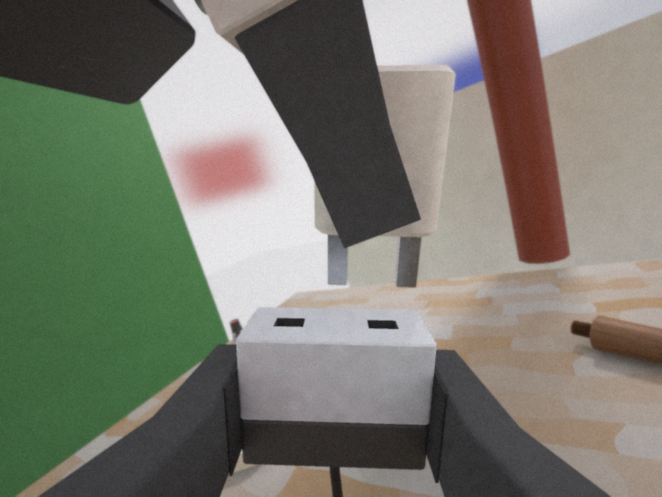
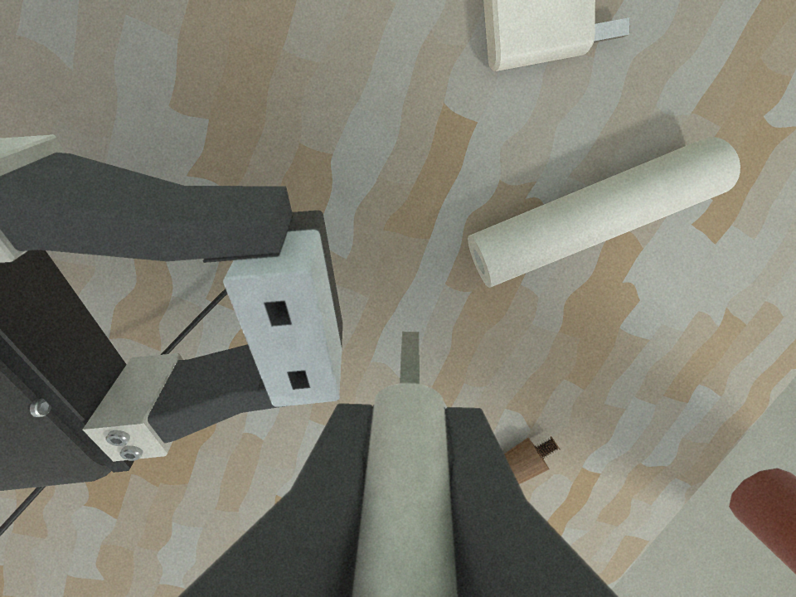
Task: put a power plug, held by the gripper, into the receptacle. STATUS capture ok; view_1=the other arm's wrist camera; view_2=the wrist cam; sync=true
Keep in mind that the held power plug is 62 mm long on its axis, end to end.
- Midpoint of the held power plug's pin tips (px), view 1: (371, 284)
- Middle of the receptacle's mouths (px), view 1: (335, 323)
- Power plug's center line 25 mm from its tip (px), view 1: (375, 209)
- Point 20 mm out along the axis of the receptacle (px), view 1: (337, 240)
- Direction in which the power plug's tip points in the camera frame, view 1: [0.00, 0.94, 0.33]
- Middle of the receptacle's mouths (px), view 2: (289, 349)
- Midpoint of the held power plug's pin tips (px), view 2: (409, 371)
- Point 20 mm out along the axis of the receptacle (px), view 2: (274, 422)
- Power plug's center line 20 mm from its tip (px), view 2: (408, 441)
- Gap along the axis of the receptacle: 0.04 cm
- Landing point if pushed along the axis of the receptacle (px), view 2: (409, 370)
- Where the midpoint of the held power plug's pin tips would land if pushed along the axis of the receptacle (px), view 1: (371, 285)
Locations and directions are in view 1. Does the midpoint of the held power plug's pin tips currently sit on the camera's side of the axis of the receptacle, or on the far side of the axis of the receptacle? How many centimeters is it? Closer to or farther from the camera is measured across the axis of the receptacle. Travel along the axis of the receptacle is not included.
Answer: 2.93 cm to the far side
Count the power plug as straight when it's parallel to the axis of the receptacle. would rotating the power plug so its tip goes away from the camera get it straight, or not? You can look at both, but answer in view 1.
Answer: no
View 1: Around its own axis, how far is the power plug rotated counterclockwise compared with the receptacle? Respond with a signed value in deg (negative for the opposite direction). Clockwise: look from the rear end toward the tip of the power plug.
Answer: -2
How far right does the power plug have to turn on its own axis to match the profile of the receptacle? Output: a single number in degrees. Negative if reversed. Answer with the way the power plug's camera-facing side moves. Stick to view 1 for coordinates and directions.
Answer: 2
